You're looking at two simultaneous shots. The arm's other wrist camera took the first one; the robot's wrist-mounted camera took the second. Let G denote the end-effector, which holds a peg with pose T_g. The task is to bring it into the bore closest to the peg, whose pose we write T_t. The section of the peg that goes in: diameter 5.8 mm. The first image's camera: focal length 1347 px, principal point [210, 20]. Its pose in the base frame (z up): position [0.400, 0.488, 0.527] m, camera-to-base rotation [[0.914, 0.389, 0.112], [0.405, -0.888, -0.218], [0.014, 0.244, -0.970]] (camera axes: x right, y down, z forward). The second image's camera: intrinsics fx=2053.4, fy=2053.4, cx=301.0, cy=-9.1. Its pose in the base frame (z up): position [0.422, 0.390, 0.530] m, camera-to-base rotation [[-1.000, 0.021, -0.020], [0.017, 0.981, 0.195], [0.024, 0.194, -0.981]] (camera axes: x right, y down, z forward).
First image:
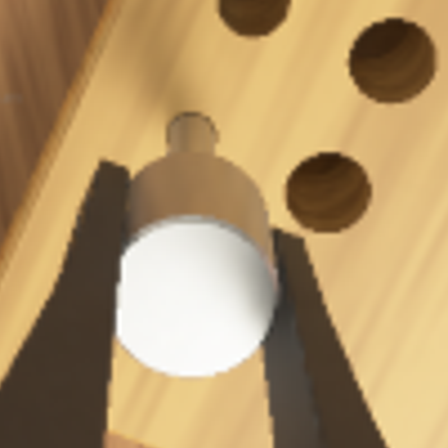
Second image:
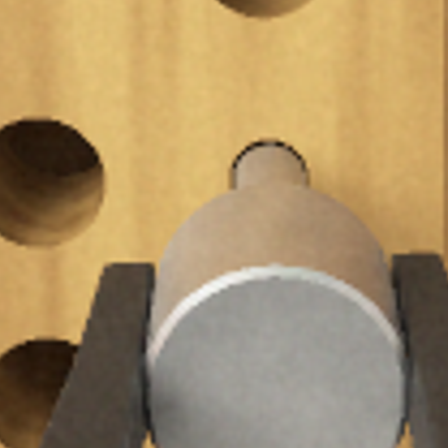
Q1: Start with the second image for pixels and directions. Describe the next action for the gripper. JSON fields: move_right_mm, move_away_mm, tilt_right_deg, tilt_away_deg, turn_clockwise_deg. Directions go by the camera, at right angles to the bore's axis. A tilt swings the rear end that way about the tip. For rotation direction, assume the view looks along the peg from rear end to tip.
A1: {"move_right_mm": 0.0, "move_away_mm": -0.1, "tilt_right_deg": 0, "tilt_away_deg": 0, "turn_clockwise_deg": 0}
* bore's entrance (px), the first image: [191, 136]
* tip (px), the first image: [191, 136]
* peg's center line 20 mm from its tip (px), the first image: [191, 196]
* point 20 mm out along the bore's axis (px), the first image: [191, 196]
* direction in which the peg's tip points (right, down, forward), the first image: [-0.01, -0.24, 0.97]
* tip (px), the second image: [269, 179]
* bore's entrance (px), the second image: [269, 178]
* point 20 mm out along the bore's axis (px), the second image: [271, 256]
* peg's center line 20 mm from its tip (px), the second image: [272, 258]
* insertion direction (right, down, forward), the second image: [-0.02, -0.19, 0.98]
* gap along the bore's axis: 0 mm
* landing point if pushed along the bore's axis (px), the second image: [269, 178]
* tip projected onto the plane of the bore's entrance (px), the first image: [191, 135]
